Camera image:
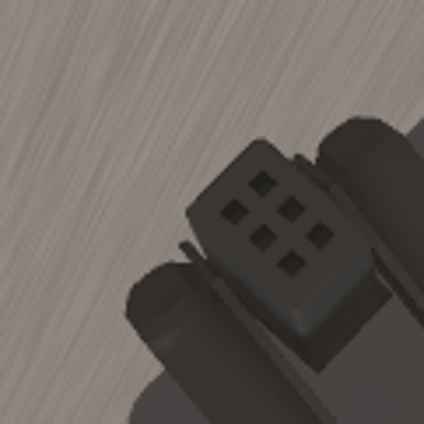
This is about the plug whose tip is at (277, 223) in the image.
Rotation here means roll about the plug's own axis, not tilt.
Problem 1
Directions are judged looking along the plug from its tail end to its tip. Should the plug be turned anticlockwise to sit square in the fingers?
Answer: Yes

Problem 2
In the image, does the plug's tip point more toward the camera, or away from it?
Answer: Toward

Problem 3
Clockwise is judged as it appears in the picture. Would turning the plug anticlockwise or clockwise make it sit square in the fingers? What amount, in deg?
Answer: Clockwise, 8°
